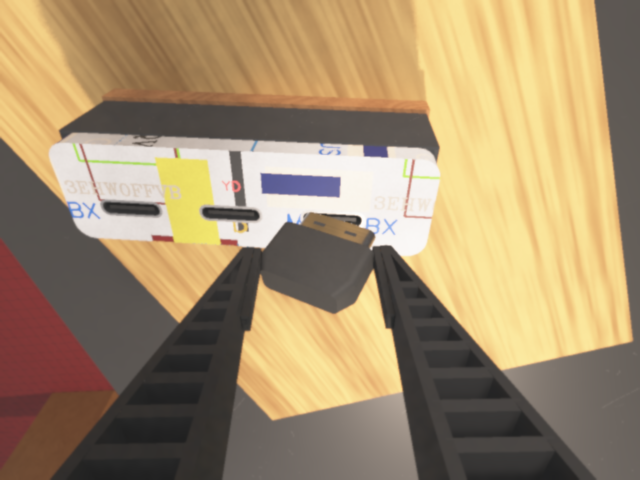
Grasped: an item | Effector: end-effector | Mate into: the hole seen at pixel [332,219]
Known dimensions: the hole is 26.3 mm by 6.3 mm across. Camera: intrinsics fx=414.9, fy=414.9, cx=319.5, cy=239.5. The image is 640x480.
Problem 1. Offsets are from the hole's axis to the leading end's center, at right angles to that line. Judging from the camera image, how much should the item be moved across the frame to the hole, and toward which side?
3.3 mm toward the left
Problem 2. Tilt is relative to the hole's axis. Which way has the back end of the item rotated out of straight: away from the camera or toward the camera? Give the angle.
Away from the camera, 13°
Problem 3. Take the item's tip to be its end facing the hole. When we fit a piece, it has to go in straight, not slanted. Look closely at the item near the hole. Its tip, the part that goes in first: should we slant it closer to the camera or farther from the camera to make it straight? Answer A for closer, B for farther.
B
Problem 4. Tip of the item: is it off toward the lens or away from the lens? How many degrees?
Toward the lens, 13°
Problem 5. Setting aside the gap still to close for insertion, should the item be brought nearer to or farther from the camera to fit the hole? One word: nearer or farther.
farther
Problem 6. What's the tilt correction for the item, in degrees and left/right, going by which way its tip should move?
22° left
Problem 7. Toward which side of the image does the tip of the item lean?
Right
